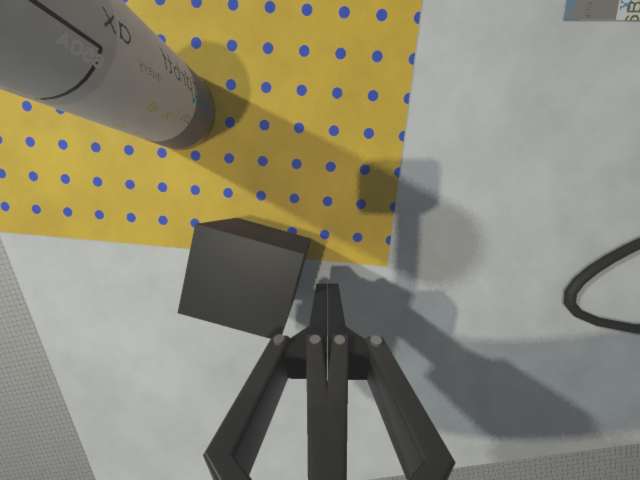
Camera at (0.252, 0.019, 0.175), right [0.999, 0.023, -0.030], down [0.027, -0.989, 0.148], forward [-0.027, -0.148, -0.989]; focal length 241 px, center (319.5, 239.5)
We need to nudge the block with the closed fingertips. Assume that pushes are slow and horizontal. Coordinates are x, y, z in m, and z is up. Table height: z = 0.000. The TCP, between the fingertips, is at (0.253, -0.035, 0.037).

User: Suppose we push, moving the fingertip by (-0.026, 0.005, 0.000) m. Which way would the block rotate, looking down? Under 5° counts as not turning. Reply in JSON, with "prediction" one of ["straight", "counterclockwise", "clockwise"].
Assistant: {"prediction": "straight"}

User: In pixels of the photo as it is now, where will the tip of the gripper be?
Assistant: (283, 286)

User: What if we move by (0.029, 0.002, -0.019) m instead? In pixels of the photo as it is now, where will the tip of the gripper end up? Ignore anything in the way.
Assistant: (370, 283)

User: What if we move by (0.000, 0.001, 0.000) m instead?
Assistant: (327, 294)

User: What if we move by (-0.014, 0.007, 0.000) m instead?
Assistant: (303, 283)
